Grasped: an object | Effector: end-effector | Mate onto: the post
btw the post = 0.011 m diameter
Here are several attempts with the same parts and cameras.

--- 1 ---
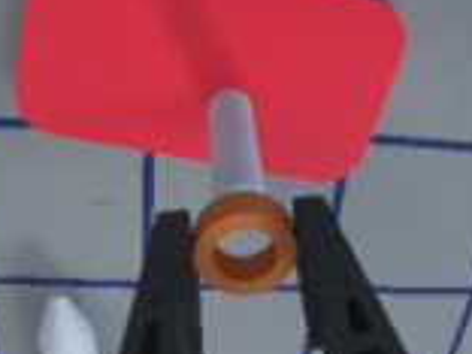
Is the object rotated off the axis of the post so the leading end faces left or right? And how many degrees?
0.0 degrees
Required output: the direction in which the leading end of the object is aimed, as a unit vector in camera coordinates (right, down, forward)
[-0.12, -0.61, 0.78]

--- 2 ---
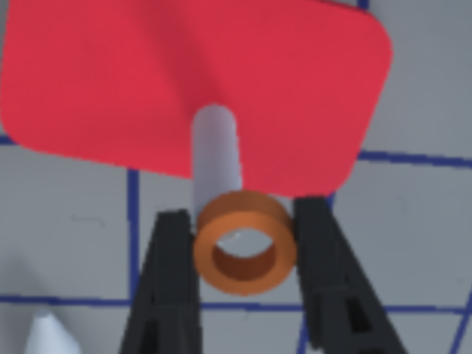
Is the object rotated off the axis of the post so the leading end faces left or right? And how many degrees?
Right, 2.9 degrees
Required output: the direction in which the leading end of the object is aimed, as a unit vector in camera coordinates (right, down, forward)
[-0.07, -0.58, 0.81]

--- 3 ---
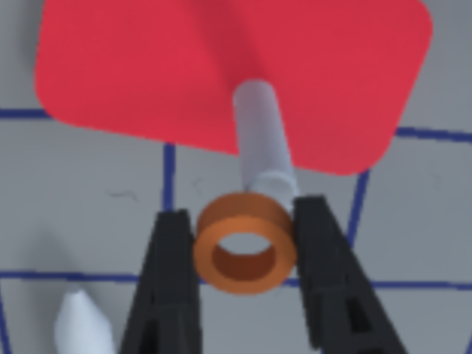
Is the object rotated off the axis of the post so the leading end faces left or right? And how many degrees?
Right, 4.9 degrees
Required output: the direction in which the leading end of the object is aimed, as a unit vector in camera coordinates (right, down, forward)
[-0.04, -0.65, 0.76]

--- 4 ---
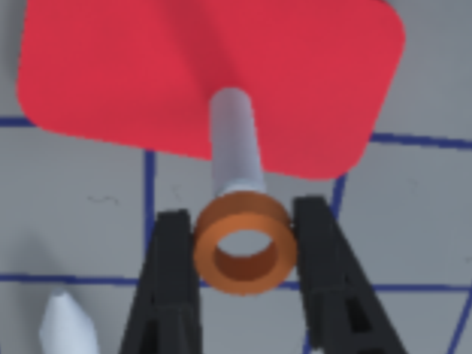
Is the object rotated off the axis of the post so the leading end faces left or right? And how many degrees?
0.0 degrees
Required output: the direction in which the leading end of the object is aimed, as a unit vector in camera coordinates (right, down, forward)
[-0.12, -0.61, 0.78]

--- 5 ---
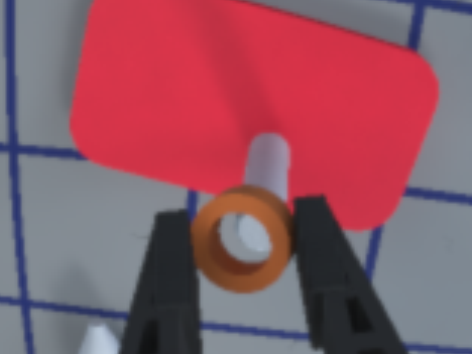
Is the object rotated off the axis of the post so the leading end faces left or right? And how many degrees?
Right, 12.4 degrees
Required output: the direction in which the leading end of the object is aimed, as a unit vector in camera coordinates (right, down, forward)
[0.20, -0.30, 0.93]

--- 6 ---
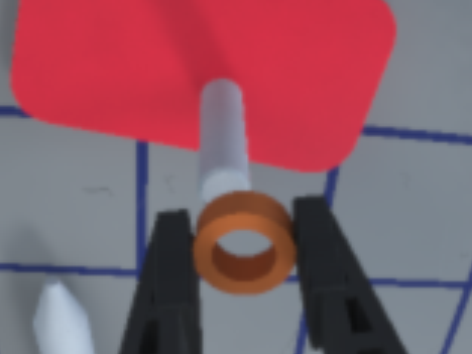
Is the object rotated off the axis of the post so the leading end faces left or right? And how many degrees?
Right, 3.9 degrees
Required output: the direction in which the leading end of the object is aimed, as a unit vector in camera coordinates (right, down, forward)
[-0.04, -0.61, 0.79]

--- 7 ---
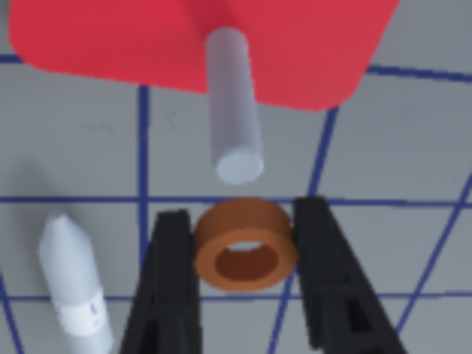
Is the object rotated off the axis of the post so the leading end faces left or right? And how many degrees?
0.0 degrees
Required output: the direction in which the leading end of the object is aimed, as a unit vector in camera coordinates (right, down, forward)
[-0.13, -0.78, 0.62]

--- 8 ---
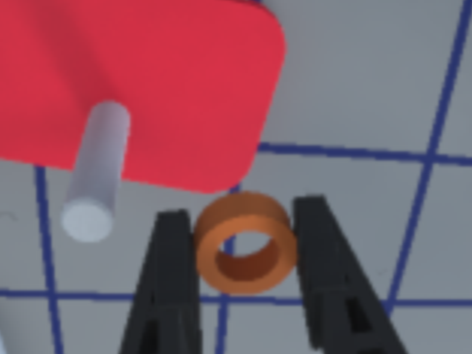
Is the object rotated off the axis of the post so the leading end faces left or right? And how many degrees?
Left, 4.1 degrees
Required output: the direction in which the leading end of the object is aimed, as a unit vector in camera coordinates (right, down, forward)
[-0.19, -0.63, 0.75]
